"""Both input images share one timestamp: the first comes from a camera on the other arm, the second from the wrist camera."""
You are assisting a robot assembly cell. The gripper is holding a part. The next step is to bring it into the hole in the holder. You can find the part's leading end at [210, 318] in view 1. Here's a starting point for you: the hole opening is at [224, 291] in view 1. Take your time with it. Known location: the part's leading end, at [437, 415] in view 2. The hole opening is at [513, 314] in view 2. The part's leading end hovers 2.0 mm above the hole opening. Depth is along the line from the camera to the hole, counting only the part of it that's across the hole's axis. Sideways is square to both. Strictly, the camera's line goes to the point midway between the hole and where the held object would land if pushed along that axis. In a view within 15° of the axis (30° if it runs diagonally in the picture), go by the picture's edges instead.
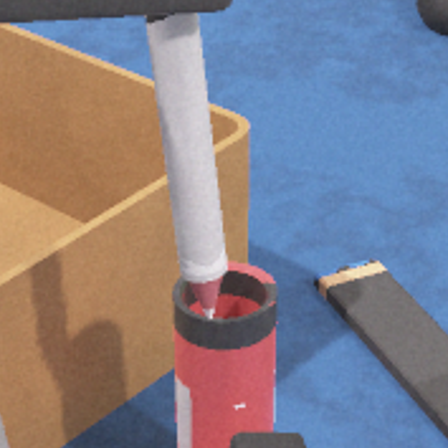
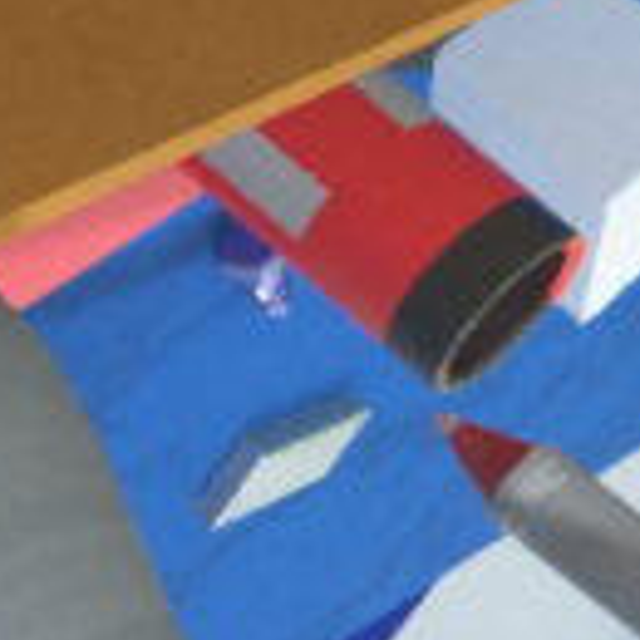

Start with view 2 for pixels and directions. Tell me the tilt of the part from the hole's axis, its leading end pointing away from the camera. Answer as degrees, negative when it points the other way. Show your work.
If it were straight, the part would be seen about 76° from end-on
It's seen about 70° from end-on
Its rear end leans 76 - 70 = 6° nearer to the camera, so its leading end points further from the camera
Answer: 6
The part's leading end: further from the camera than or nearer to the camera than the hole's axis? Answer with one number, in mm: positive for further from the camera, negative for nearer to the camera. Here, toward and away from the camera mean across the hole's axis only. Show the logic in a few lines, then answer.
View 2: leading end at [437, 415], hole at [513, 314]
View 1: leading end at [210, 318], hole at [224, 291]
Let g be the gap along the axis, d the offset away from view 2's camera, and s the offset downward in view 2
s ≈ 11.7 mm
In view 2 it looks 1.4 mm out along the axis: 0.97 g + 0.25 d - 0.01 s = 1.4
In view 1 it looks -2.8 mm across the axis (right is positive): 1.0 d - 0.08 s = -2.8
Solving: g = 2.0 mm, d = -1.9 mm
Answer: -1.9
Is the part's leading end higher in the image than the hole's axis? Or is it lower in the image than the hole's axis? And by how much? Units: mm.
11.7 mm lower
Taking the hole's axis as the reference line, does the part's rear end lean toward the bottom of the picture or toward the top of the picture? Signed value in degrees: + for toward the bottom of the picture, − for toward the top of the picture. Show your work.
Leading end at [437, 415]
20 mm back along its center line: [596, 540]
If it were straight, that would be at [592, 550]
The difference has a component of 11.3 px toward the top of the picture
At about 11.38 px/mm, that's 11.3 / 11.38 = 1.0 mm
Its rear end leans asin(1.0 / 20) = 3° that way, so its leading end points toward the bottom of the picture
Answer: -3
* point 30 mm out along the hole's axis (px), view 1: [224, 154]
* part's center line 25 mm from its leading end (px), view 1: [194, 200]
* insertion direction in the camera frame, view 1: [0.08, 0.73, 0.68]
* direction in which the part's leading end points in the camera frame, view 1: [0.17, 0.77, 0.62]
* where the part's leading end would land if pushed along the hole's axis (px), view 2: [421, 402]
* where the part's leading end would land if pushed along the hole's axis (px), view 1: [210, 326]
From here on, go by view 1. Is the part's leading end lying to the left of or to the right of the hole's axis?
left
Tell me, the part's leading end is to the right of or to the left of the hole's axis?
left
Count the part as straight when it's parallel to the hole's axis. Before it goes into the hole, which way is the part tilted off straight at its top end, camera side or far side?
Far side
